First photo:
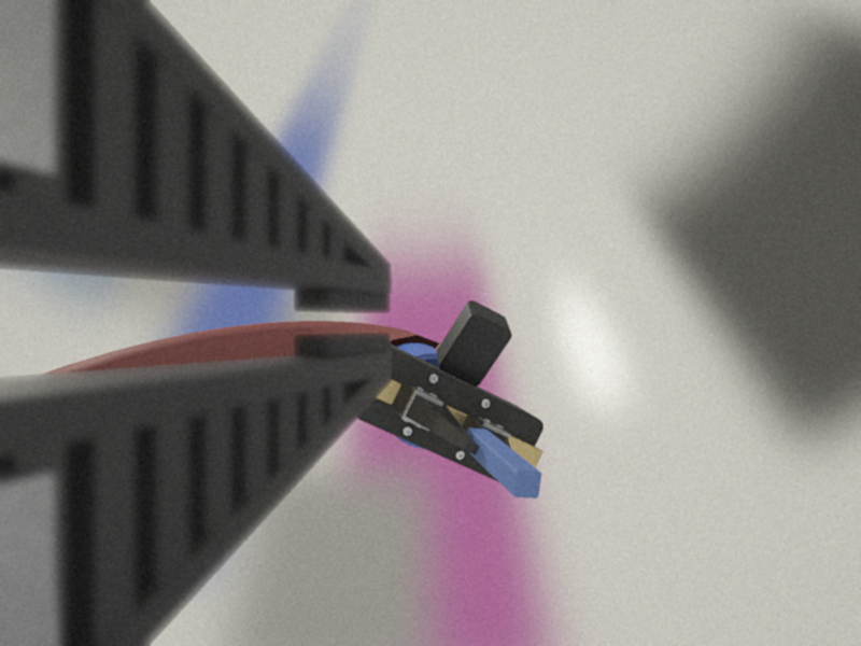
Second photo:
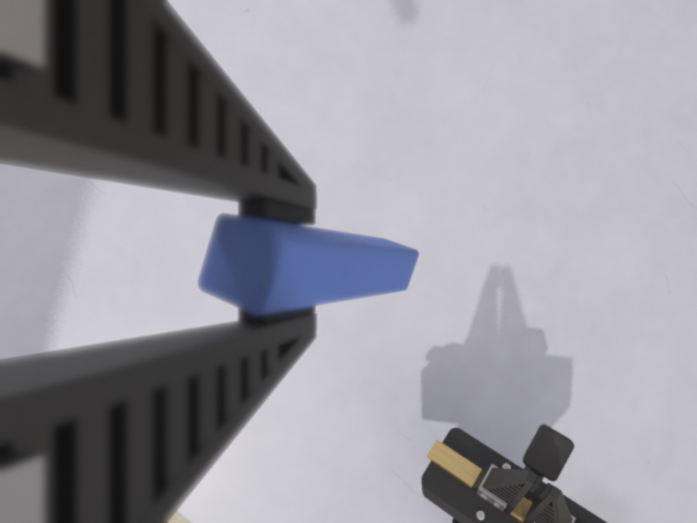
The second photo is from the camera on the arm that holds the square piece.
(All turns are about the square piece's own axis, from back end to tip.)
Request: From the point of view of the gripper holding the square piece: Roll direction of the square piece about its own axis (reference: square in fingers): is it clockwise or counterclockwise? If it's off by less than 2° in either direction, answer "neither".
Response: Clockwise
